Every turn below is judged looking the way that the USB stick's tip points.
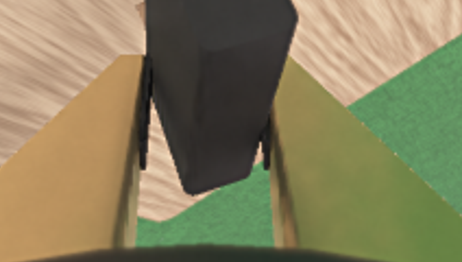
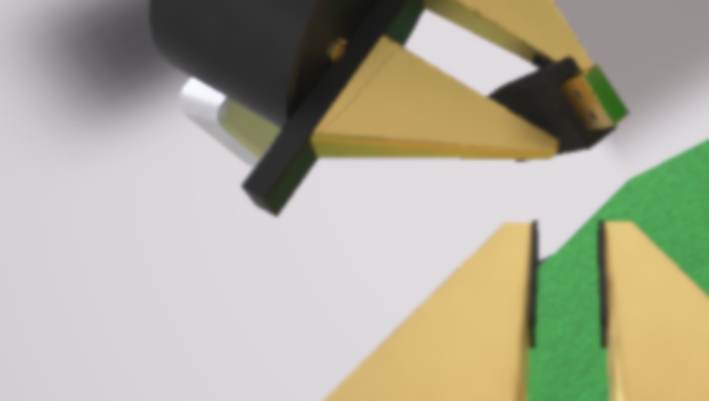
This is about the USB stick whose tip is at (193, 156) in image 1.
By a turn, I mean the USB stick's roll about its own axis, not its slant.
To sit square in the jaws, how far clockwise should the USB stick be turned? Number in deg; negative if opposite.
20
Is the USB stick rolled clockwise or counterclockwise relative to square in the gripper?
counterclockwise
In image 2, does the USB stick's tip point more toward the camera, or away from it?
toward
